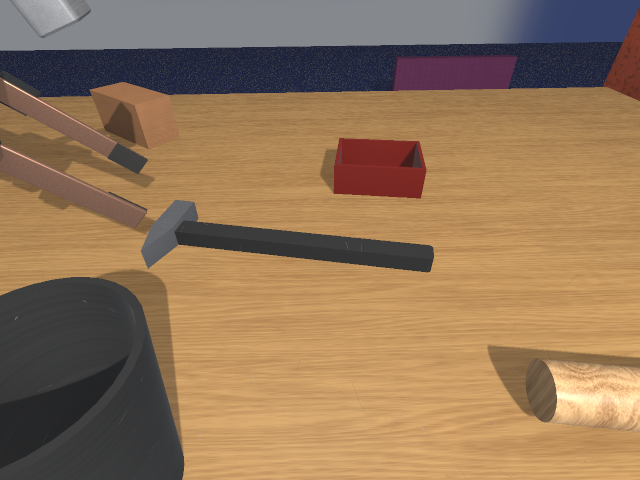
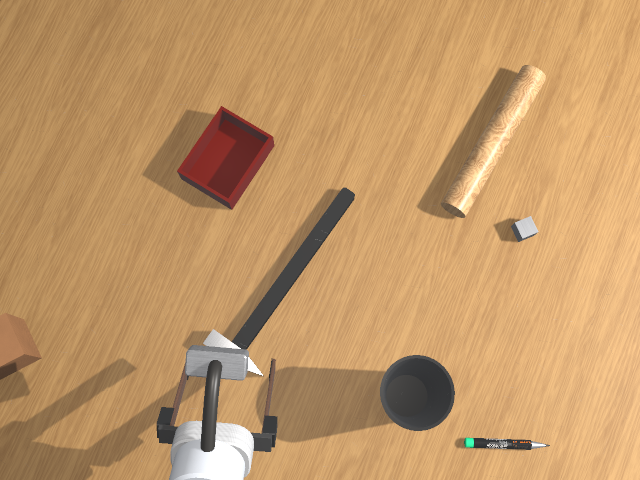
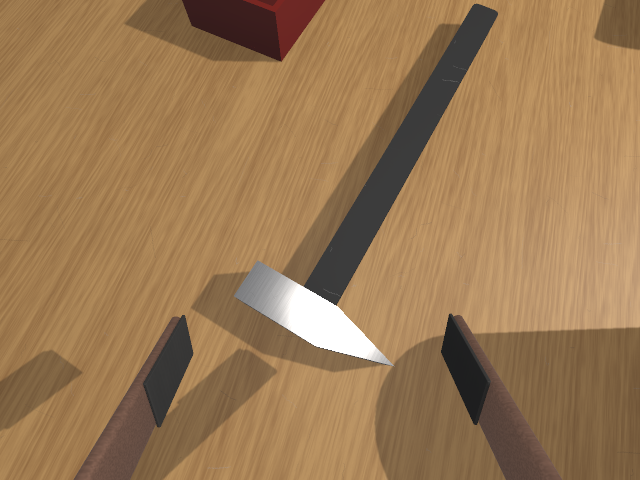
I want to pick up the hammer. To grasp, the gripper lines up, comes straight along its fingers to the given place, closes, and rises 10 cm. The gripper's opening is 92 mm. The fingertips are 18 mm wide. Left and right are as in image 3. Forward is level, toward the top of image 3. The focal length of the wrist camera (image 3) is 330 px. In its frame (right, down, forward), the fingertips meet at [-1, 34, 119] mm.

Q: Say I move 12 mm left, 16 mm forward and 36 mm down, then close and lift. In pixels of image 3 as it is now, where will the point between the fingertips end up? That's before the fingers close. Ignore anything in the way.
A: [293, 302]

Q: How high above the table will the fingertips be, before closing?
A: 24 mm

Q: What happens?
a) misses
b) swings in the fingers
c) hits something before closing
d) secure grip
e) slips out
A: e
